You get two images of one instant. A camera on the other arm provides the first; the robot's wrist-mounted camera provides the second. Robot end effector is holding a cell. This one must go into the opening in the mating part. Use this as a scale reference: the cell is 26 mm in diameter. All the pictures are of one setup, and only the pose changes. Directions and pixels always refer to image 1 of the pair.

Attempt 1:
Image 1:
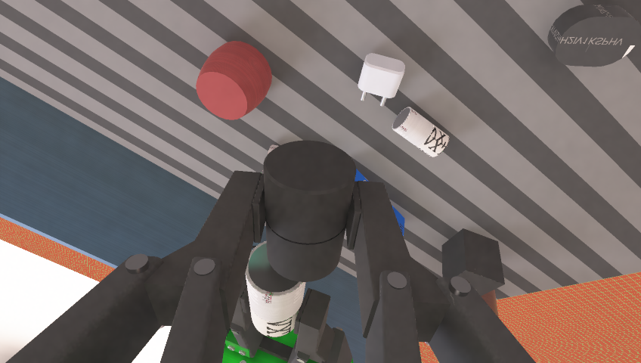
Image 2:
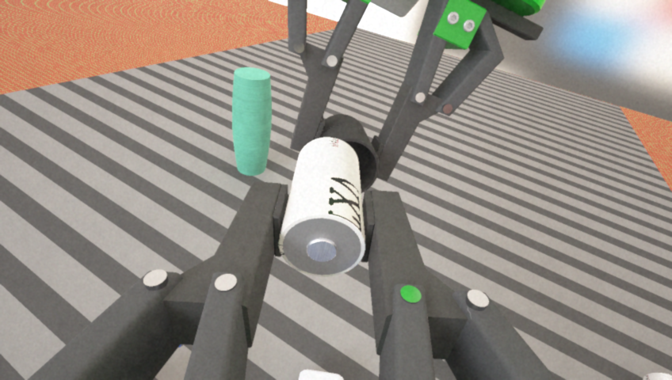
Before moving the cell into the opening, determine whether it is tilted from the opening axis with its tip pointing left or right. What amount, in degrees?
right, 1°
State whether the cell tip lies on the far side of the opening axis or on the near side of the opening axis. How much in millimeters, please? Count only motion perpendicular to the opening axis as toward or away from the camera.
near side, 1.2 mm
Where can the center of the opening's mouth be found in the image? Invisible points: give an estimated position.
[304, 250]

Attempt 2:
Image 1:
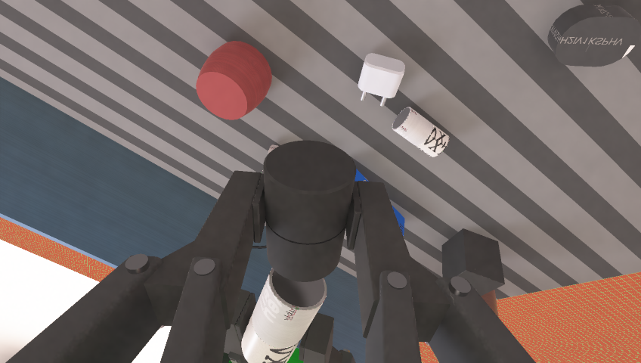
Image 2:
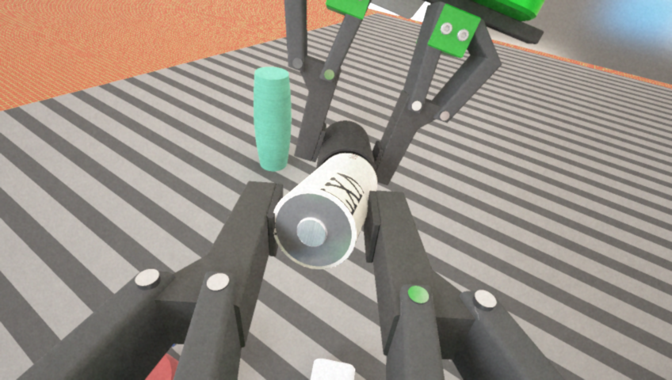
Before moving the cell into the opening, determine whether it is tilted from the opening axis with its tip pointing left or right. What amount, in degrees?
right, 16°
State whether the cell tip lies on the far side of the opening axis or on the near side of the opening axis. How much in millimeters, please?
near side, 4.5 mm
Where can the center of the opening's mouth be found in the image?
[304, 250]

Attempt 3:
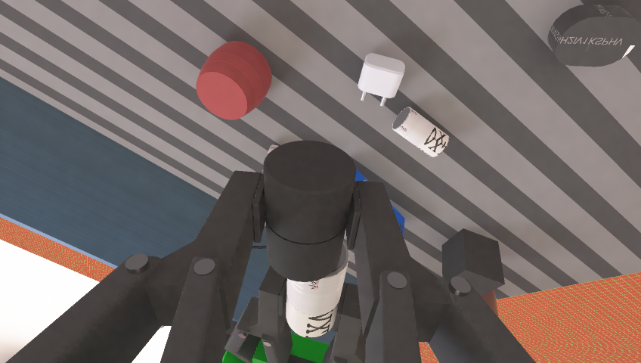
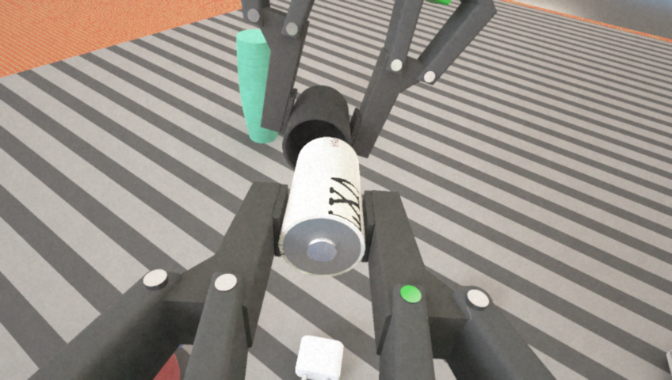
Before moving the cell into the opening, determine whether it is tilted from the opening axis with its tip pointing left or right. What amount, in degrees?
0°
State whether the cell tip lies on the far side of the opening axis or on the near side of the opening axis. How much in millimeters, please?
far side, 3.8 mm
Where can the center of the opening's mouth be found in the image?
[304, 250]

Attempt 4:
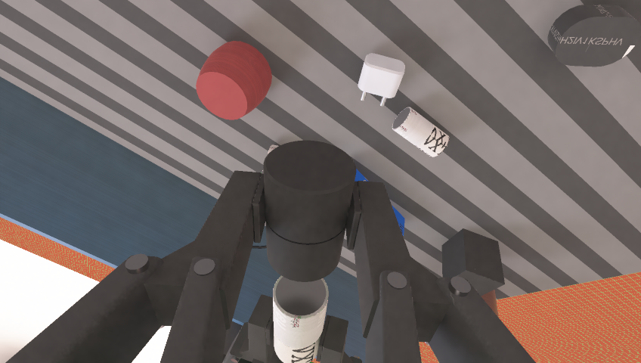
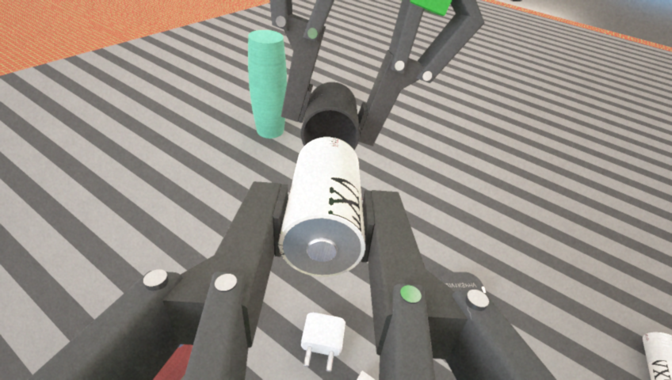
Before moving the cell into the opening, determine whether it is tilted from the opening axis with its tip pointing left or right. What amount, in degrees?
0°
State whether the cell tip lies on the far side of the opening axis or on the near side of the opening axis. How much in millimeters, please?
0.0 mm
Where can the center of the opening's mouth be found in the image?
[304, 250]

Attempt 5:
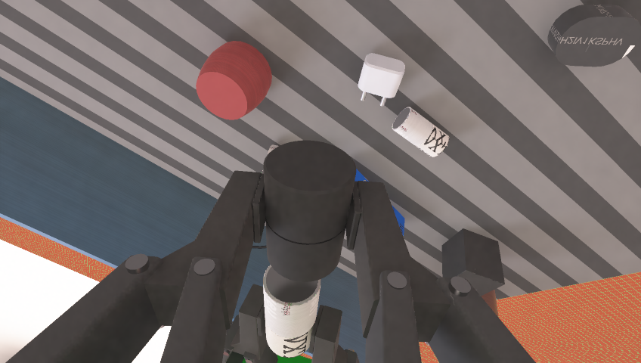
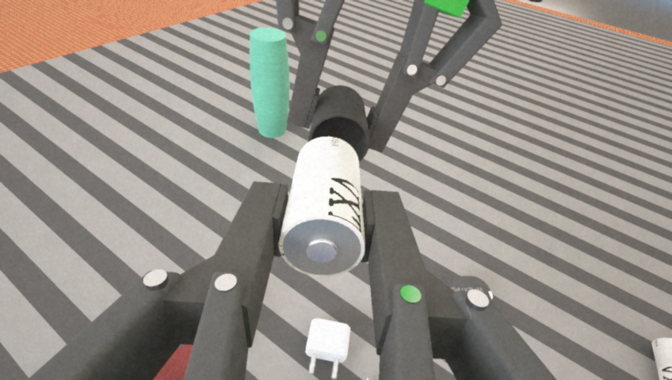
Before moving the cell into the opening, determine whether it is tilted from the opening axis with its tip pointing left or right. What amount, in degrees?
0°
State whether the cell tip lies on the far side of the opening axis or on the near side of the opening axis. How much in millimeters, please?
far side, 1.0 mm
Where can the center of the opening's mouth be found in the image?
[304, 250]
